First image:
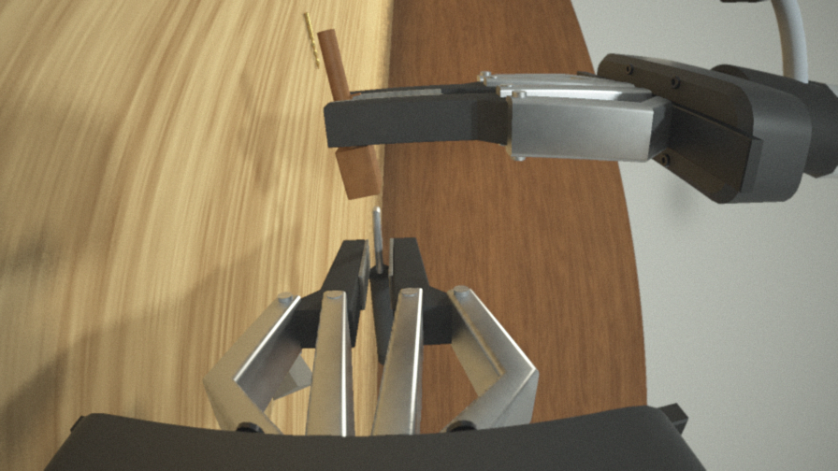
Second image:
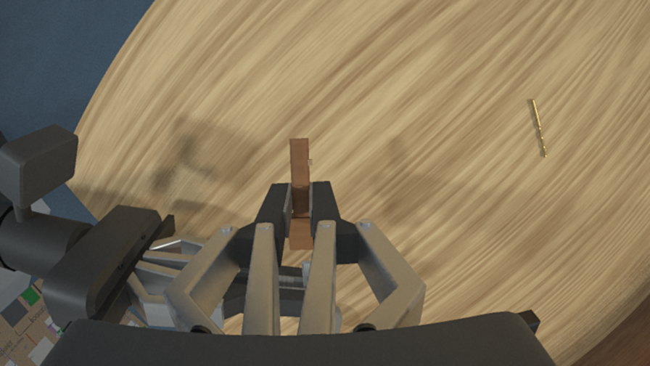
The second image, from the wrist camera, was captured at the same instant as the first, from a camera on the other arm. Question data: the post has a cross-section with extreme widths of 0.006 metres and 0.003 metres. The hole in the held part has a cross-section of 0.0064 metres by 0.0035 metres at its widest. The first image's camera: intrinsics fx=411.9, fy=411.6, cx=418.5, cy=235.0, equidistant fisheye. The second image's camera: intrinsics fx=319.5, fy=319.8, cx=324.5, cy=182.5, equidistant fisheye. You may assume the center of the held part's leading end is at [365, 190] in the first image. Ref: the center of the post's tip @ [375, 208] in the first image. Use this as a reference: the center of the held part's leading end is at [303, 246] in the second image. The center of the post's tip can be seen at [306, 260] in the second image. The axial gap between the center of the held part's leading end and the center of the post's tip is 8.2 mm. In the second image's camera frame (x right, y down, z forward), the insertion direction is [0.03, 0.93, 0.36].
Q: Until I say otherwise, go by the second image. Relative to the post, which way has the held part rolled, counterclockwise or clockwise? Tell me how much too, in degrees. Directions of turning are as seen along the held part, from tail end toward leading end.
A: 0 degrees
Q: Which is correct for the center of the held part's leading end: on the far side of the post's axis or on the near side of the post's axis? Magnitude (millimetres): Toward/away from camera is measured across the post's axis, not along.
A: Far side, 3 mm
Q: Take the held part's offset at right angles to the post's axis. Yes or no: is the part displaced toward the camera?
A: No
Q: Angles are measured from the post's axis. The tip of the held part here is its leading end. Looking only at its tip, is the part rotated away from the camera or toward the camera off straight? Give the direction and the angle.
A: Toward the camera, 10°
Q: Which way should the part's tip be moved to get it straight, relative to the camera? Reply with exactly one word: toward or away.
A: away
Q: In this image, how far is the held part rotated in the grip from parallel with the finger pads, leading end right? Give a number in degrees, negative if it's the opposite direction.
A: -1
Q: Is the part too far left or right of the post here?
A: left
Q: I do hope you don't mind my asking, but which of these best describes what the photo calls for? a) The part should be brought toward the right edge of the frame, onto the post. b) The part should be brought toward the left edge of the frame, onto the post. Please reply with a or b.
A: a
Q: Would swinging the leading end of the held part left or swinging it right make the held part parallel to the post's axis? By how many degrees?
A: Right, 1 degree
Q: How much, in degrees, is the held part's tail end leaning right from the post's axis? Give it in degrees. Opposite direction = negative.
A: +1
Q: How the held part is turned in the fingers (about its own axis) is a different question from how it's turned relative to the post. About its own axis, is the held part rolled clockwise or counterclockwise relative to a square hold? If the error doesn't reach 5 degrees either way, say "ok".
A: ok
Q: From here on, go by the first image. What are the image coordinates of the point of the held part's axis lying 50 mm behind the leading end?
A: [332, 57]
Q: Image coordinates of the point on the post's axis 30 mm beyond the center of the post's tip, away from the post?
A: [370, 132]
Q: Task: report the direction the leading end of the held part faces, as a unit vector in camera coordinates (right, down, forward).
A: [0.19, 0.87, 0.46]
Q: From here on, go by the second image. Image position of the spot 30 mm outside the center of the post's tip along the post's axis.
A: [303, 213]
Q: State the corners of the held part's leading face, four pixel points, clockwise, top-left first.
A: [291, 242], [316, 241], [316, 249], [289, 250]
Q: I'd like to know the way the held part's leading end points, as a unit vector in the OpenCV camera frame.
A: [0.03, 0.98, 0.19]
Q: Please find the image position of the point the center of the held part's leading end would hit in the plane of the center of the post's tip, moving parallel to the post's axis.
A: [304, 258]
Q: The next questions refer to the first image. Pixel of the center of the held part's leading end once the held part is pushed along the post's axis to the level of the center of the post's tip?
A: [367, 210]
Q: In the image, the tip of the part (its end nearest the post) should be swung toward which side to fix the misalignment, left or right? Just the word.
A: left
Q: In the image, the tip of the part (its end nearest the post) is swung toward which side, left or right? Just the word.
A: right
